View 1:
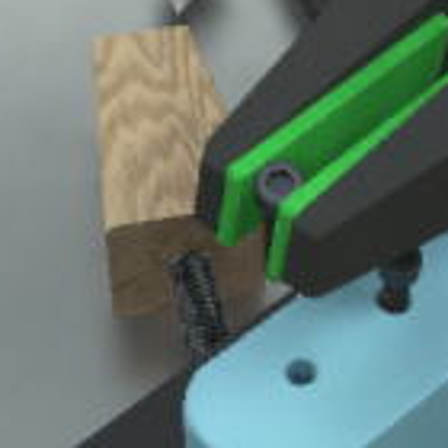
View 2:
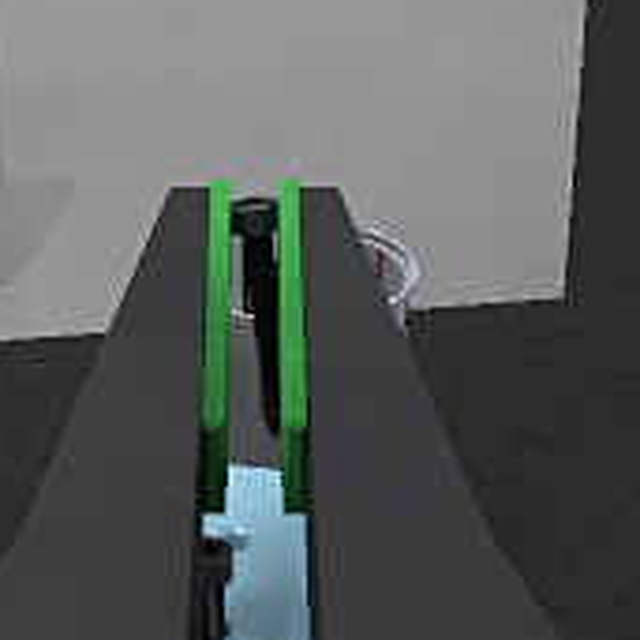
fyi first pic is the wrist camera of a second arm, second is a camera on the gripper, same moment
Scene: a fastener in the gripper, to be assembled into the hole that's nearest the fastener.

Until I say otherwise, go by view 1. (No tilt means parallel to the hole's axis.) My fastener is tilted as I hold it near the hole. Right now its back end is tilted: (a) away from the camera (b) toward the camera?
b

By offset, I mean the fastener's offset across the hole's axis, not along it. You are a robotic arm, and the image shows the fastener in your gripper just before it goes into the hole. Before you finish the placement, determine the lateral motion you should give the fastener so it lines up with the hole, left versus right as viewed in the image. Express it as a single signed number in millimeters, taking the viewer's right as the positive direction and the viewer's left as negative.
+2.9 mm

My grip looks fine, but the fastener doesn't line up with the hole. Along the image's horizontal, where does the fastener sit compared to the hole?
To the left of it.

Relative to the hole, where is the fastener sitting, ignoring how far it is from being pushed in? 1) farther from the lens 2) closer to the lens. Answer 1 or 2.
1
